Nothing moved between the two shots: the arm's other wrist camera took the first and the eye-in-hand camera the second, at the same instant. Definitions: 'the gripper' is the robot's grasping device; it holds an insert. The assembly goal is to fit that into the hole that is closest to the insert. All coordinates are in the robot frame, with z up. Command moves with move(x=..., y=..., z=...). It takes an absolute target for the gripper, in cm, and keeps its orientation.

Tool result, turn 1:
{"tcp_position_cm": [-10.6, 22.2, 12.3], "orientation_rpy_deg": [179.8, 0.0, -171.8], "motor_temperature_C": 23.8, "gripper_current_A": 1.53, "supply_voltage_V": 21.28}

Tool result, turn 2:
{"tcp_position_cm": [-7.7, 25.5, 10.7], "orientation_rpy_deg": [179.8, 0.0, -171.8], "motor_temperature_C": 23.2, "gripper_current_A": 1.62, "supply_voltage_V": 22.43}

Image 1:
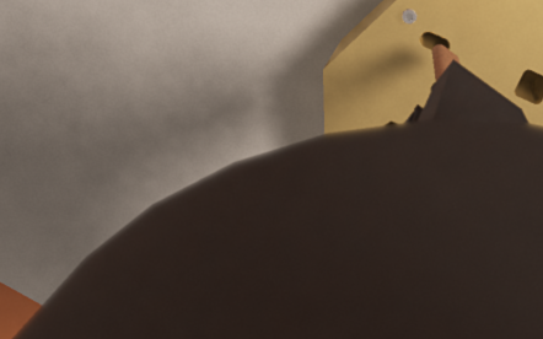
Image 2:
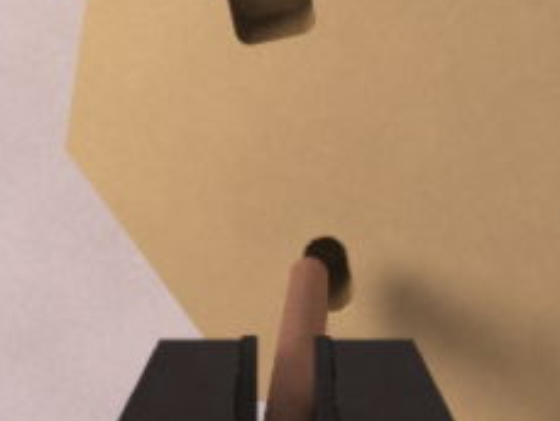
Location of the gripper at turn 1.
[-10.6, 22.2, 12.3]

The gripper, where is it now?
[-7.7, 25.5, 10.7]
